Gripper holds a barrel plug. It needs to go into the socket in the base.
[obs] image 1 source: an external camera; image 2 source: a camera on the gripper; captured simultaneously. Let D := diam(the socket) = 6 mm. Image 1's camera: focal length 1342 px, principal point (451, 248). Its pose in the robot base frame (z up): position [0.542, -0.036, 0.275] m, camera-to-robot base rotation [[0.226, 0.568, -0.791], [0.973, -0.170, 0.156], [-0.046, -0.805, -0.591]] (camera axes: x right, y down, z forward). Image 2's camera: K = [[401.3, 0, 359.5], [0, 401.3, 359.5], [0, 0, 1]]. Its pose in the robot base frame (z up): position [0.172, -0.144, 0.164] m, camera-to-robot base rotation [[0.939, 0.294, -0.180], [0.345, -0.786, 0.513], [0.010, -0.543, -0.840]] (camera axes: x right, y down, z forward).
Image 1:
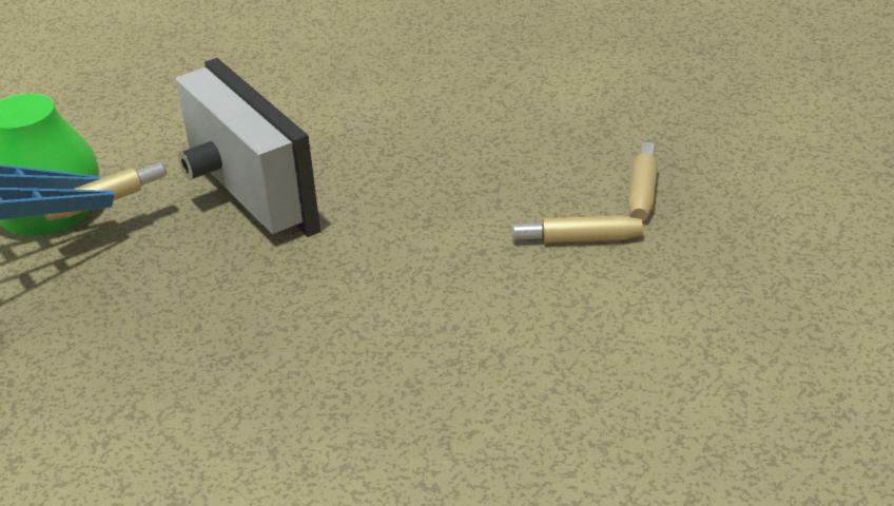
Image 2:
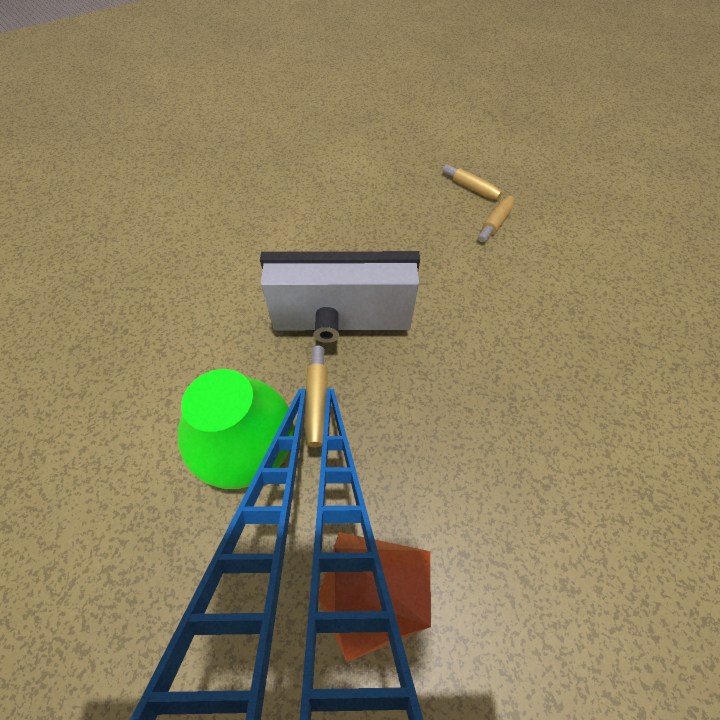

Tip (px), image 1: (164, 169)
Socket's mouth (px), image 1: (185, 166)
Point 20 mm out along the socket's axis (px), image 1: (133, 185)
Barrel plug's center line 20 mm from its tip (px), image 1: (112, 188)
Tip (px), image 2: (318, 347)
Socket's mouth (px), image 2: (326, 335)
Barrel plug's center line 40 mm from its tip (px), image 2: (315, 433)
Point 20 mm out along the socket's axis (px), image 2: (324, 373)
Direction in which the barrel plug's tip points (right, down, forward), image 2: [-0.03, -0.83, 0.55]
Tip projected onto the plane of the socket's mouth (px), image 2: (318, 335)
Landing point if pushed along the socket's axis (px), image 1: (181, 162)
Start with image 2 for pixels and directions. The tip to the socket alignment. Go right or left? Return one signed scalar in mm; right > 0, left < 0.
+3.4
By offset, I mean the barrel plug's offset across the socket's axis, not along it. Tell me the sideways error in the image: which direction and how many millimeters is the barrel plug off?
Left, 3.4 mm
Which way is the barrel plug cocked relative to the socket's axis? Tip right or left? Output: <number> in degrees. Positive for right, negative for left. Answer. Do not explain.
-1
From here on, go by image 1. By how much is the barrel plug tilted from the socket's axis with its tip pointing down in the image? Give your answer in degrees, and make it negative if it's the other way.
0
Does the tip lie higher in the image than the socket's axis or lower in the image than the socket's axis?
Higher
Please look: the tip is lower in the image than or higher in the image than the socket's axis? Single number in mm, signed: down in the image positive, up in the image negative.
-1.6
